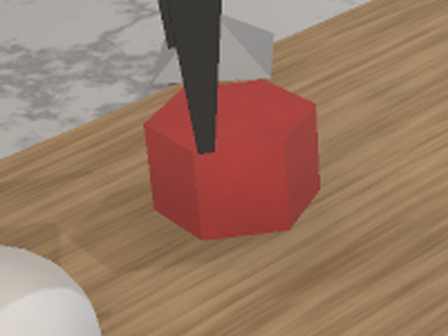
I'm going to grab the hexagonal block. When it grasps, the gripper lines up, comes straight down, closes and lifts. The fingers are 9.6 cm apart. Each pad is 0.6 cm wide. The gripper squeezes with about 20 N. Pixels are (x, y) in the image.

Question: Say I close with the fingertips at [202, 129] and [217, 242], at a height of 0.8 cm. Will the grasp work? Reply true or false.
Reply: true
